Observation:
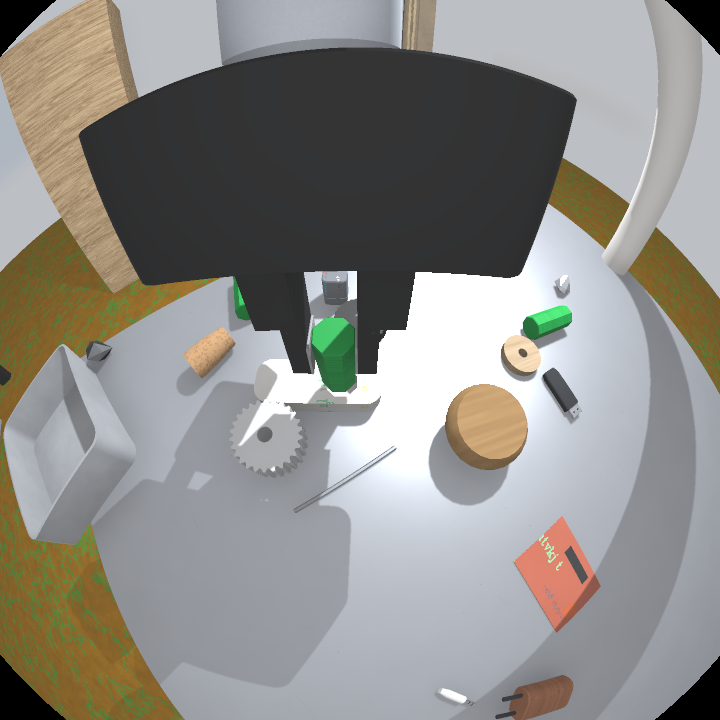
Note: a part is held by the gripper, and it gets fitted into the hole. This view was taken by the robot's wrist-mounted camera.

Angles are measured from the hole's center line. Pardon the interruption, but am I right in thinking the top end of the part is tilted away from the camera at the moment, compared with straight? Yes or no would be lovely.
No

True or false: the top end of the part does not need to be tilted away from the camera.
False

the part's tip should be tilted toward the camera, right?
yes

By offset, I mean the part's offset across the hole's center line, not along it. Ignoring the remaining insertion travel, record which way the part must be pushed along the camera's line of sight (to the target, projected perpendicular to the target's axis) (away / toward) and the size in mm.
Away, 2.5 mm
